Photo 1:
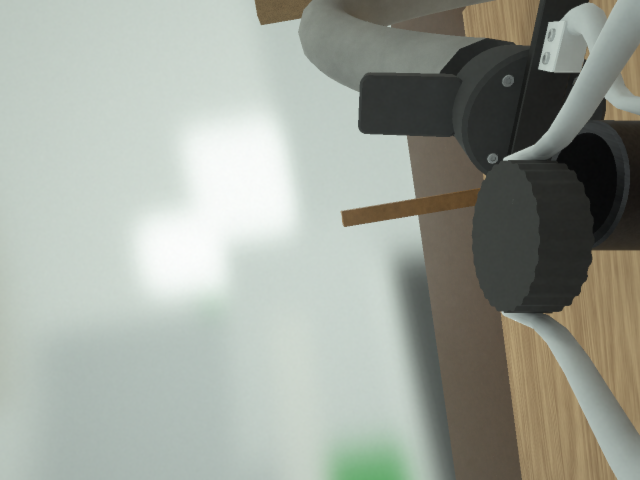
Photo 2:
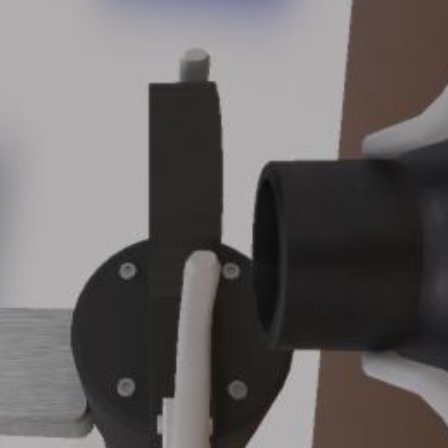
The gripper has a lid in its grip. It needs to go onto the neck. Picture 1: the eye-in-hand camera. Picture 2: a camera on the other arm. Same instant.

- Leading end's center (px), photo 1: [543, 236]
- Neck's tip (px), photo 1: [578, 186]
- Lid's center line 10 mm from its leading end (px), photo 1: [504, 236]
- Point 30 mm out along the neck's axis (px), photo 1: [461, 185]
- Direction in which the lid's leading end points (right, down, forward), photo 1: [1.00, 0.00, 0.01]
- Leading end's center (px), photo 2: [212, 190]
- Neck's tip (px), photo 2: [264, 255]
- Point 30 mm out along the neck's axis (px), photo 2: [91, 255]
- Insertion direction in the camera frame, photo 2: [0.99, 0.00, -0.14]
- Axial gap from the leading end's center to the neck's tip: 8.5 mm
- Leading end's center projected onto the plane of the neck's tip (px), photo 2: [260, 189]
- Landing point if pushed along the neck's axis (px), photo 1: [576, 236]
